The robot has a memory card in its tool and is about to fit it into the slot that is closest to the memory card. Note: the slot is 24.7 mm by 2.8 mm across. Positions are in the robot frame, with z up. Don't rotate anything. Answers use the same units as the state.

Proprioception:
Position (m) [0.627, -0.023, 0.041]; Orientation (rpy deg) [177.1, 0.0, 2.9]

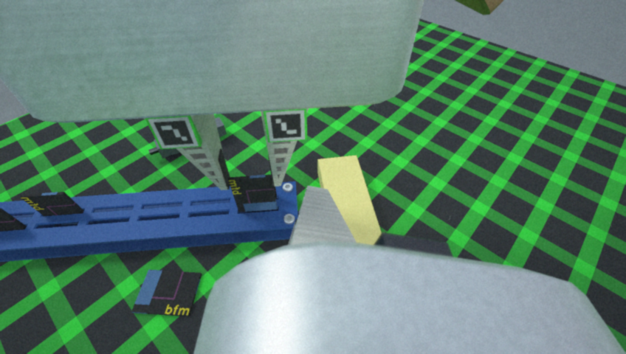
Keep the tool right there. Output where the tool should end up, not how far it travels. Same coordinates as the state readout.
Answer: [0.627, -0.023, 0.041]
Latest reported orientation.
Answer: [177.1, 0.0, 2.9]
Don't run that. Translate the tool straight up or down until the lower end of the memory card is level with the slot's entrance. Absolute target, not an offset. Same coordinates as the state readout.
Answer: [0.627, -0.023, 0.041]
